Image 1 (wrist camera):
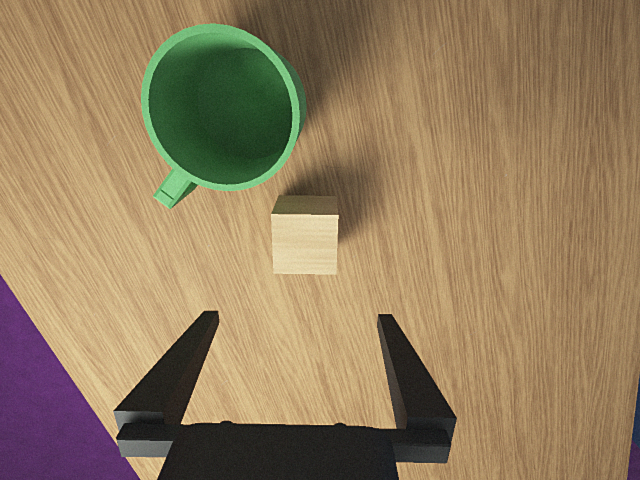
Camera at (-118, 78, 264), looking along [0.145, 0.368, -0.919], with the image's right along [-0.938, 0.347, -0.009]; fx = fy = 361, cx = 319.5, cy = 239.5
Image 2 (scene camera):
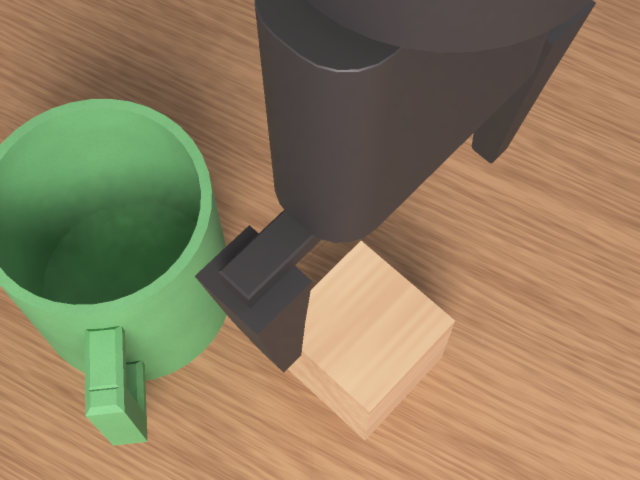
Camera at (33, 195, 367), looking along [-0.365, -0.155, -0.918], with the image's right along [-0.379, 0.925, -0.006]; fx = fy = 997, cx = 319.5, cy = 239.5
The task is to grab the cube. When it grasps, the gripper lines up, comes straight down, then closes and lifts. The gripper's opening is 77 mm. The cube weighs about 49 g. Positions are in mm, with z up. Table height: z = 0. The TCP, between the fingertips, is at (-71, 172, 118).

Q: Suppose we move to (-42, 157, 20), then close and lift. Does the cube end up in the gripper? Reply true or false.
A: false

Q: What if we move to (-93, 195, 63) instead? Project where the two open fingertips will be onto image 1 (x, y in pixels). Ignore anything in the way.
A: (289, 284) and (409, 286)

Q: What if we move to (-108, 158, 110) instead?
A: (278, 261) and (440, 264)
